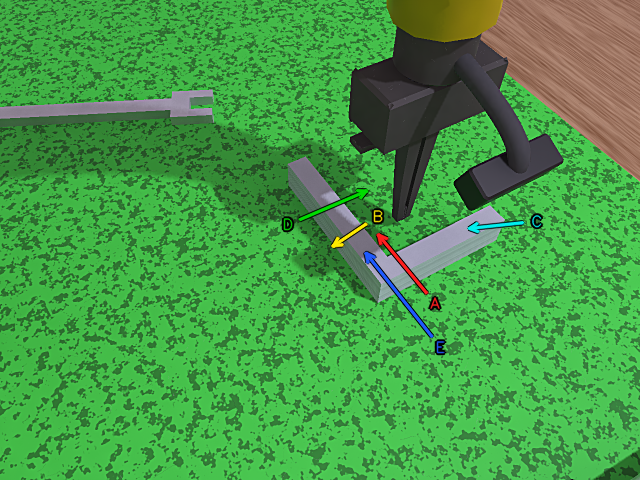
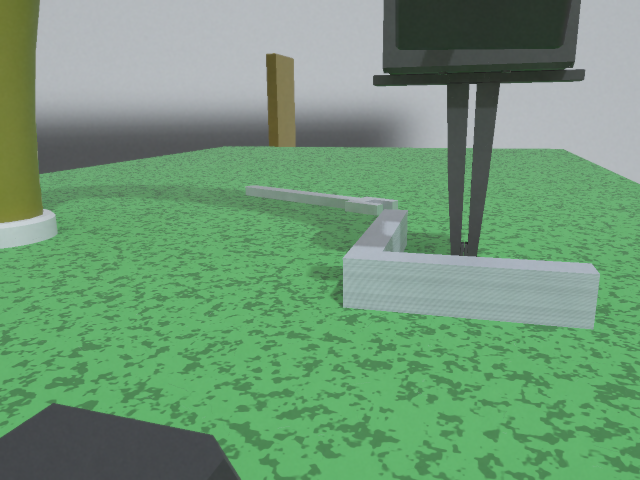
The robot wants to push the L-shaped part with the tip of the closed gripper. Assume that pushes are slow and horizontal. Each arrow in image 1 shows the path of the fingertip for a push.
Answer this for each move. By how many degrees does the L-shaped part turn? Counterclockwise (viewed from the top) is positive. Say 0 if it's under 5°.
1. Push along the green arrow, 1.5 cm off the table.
-32
